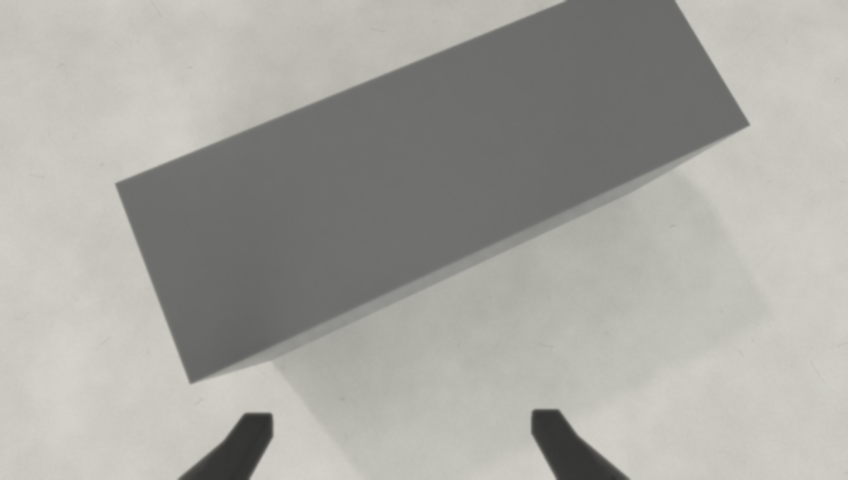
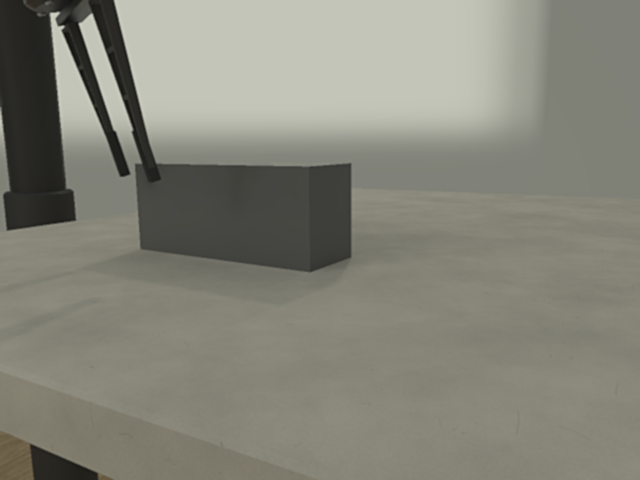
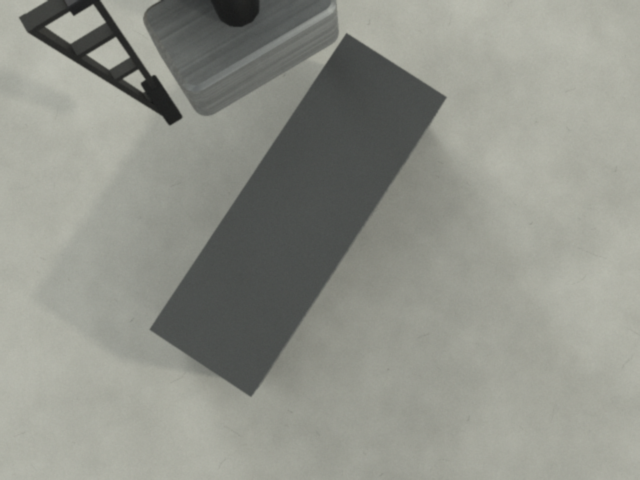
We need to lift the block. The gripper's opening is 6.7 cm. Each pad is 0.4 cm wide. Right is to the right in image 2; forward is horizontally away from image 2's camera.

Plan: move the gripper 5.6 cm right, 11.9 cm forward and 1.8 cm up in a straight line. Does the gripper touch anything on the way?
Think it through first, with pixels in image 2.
Path of the gripper's tip: [138, 178] to [241, 149]
Height above the table: 6.0 cm to 7.8 cm
After 1.3 cm, a finger hits the block at [140, 170].
Answer: Yes
